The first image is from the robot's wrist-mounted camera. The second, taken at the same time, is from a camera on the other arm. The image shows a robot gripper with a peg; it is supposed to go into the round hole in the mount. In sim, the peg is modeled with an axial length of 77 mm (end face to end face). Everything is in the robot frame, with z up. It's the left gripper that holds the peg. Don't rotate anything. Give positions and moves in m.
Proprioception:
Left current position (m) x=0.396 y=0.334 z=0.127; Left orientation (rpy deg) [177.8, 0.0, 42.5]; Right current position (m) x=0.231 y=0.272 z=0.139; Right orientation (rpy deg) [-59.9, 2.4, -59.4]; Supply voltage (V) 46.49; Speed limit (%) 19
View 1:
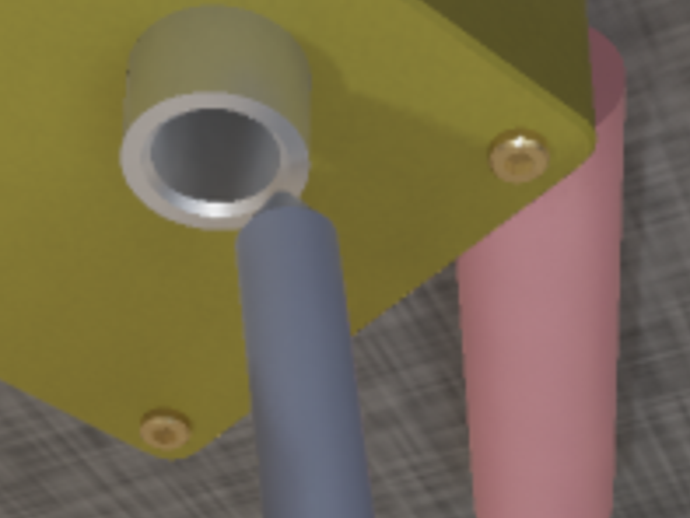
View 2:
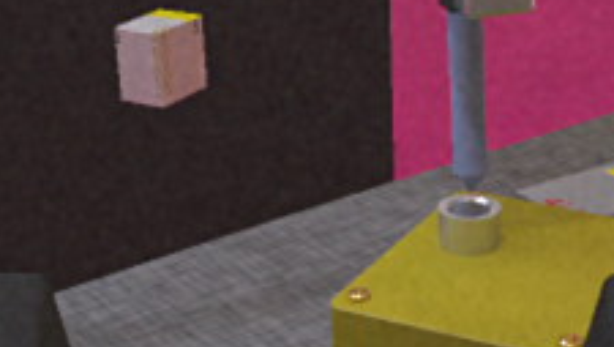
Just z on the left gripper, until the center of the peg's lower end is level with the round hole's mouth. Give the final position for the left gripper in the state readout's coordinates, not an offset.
x=0.396 y=0.334 z=0.125

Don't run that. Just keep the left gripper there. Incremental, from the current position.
x=0.000 y=0.000 z=0.000
